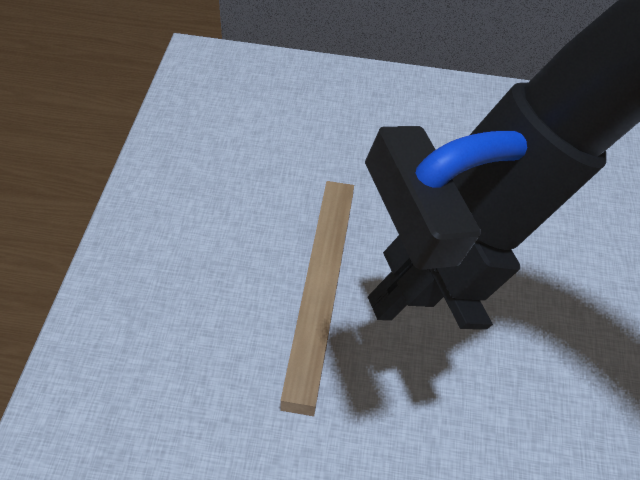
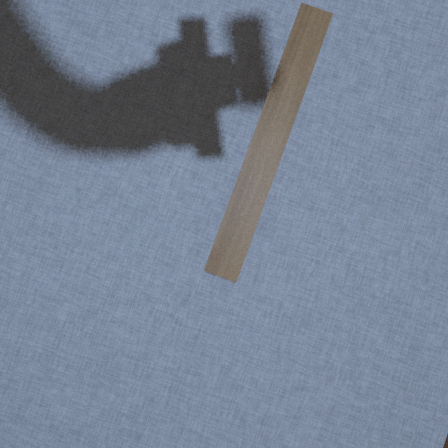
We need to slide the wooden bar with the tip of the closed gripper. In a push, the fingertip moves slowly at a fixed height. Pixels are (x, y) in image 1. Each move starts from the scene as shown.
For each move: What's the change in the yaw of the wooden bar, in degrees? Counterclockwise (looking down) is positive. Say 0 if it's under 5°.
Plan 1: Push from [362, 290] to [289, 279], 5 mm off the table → 25
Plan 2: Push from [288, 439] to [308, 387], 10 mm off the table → 0
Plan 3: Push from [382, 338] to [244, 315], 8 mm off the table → -37
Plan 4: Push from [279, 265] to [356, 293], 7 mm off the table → -28
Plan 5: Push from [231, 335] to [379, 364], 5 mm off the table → 38
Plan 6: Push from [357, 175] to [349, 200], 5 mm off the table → 0
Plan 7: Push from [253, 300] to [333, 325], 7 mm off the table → 22
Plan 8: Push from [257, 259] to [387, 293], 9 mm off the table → -40
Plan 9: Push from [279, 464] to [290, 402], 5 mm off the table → 0
